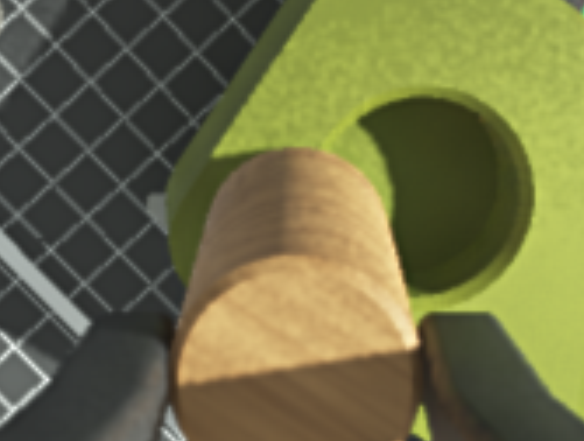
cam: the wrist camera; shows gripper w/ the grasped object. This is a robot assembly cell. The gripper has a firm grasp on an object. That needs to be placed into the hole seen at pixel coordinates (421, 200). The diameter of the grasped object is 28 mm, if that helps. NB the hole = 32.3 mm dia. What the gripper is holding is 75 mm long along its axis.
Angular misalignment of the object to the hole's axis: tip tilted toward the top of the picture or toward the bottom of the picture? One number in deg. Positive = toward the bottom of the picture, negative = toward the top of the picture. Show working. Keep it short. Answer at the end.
Tip at [297, 234]
50 mm back along its center line: [296, 321]
If it were straight, that would be at [337, 325]
The difference has a component of 4.3 px toward the top of the picture
At about 7.77 px/mm, that's 4.3 / 7.77 = 0.6 mm
Its rear end leans asin(0.6 / 50) = 1° that way, so its tip points toward the bottom of the picture
Answer: +1
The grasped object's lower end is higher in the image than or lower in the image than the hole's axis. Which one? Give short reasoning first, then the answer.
Tip at [297, 234], hole at [421, 200]
Gap along the axis ≈ 1.5 mm
Pushed straight in, it lands at [296, 232]
Its miss has a component of 28.7 px toward the bottom of the picture
Scale that way ≈ 6.26 px/mm
Offset = 28.7 / 6.26 = 4.6 mm
Answer: Lower
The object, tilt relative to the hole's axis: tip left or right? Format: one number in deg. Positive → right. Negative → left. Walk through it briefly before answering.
Tip at [297, 234]
50 mm back along its center line: [296, 321]
If it were straight, that would be at [337, 325]
The difference has a component of 41.3 px left
At about 8.03 px/mm, that's 41.3 / 8.03 = 5.1 mm
Its rear end leans asin(5.1 / 50) = 6° that way, so its tip points right
Answer: +6
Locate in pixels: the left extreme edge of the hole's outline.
[318, 202]
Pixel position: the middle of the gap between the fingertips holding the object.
[295, 352]
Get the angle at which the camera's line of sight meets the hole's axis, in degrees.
16 degrees
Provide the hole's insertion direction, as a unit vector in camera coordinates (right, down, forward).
[-0.10, -0.23, 0.97]
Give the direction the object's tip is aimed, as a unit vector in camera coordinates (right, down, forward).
[0.00, -0.22, 0.97]
